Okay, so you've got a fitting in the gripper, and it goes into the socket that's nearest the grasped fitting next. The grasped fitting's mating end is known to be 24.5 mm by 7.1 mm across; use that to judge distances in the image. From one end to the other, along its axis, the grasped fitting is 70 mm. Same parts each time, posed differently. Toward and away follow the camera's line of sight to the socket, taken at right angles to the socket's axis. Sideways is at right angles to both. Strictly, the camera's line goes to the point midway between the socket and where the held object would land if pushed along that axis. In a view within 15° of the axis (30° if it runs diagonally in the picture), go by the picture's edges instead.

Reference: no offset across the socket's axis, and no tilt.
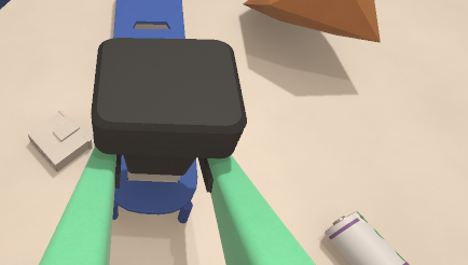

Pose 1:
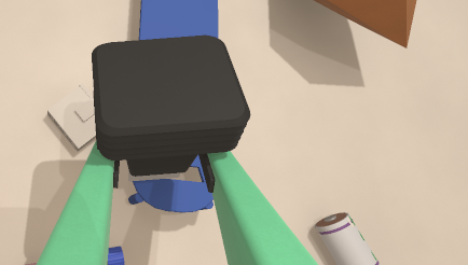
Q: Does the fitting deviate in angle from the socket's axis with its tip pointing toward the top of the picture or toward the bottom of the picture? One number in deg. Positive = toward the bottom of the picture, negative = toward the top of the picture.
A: 21.4

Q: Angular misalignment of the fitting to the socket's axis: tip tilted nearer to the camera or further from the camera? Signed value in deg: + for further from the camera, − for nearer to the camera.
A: 0.2

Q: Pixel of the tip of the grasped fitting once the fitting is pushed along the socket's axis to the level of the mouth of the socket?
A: (150, 174)

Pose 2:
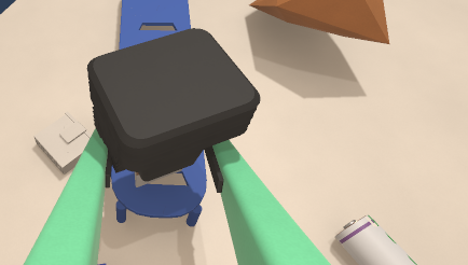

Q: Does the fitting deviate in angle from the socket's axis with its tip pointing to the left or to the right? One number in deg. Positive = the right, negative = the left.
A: 0.0

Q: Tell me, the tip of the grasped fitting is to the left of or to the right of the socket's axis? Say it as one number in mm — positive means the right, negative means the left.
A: -3

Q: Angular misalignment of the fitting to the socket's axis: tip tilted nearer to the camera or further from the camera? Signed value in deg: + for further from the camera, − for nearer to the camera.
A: 0.0

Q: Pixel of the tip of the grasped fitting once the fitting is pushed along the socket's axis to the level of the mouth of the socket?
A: (155, 173)

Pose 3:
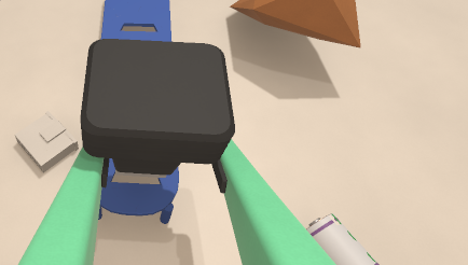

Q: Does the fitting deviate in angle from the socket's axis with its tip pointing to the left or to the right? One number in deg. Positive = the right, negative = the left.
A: -1.9

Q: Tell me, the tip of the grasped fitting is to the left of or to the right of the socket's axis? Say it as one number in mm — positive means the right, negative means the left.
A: 2

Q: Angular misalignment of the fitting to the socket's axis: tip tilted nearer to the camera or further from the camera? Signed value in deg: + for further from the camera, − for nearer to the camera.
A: 1.9

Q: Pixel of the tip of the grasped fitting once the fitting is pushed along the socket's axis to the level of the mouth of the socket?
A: (139, 174)

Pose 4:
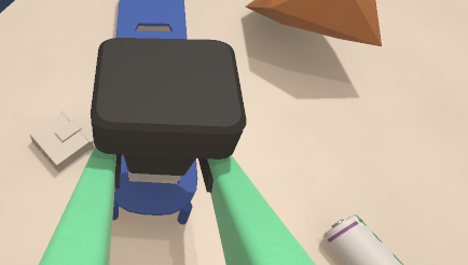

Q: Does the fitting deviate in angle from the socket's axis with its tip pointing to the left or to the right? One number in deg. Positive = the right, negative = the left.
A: 0.3

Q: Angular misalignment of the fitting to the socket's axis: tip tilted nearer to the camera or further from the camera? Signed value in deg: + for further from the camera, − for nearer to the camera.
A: 0.1

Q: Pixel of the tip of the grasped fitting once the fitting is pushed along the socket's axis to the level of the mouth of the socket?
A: (153, 175)

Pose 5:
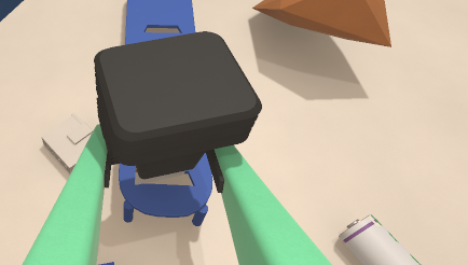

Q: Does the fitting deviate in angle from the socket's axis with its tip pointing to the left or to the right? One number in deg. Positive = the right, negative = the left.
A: -0.2

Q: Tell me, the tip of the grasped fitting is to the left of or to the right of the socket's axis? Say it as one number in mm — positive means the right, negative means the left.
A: -6

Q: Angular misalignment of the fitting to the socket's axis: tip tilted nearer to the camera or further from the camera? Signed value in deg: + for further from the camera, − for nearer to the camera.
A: -0.3

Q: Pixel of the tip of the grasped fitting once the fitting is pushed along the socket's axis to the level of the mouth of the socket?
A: (156, 177)

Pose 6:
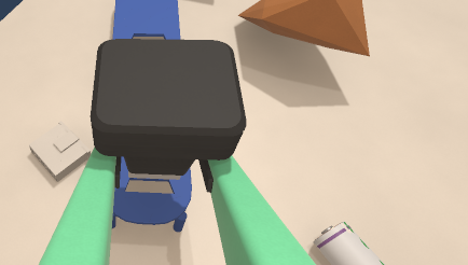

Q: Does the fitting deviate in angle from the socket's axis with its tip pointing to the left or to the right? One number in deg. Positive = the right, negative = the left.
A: 0.2

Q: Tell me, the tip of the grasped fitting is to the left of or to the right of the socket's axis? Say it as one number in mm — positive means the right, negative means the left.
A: 1

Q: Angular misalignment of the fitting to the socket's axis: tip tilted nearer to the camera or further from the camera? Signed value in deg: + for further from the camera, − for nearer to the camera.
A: 0.7

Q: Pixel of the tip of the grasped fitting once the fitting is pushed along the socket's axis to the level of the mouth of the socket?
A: (152, 182)

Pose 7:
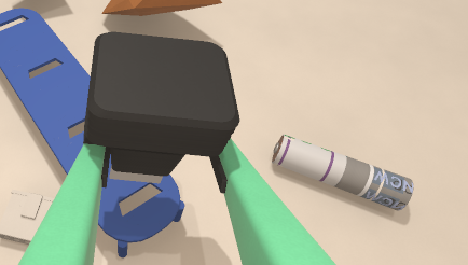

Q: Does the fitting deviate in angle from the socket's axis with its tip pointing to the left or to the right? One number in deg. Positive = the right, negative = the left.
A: -6.4

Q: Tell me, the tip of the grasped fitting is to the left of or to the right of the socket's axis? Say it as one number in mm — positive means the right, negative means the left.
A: -3

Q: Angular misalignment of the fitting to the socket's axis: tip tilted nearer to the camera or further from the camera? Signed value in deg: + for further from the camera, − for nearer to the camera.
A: -3.3

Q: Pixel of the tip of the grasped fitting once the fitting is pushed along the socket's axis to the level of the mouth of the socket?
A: (133, 189)
